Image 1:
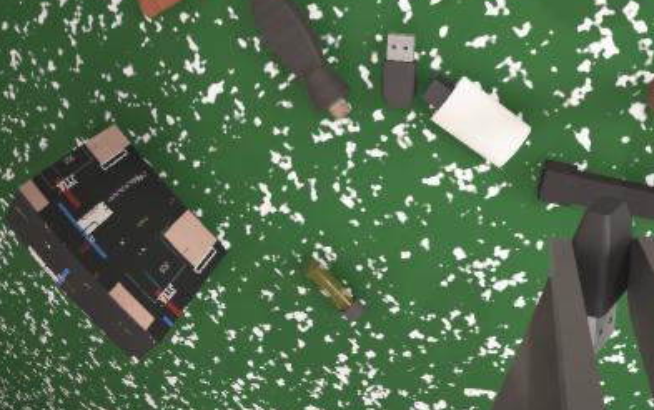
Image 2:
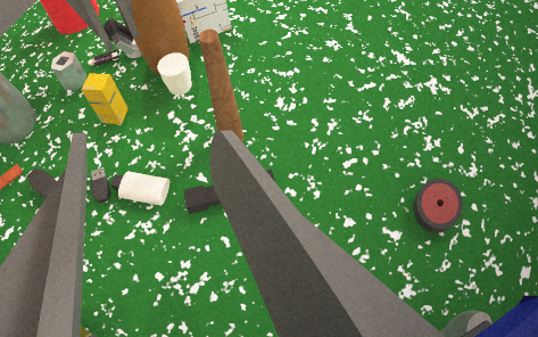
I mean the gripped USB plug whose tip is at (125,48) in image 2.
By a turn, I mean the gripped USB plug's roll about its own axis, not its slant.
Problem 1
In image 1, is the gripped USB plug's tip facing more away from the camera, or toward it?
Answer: Away

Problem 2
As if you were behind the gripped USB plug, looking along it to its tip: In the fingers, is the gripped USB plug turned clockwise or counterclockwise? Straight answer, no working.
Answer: Clockwise
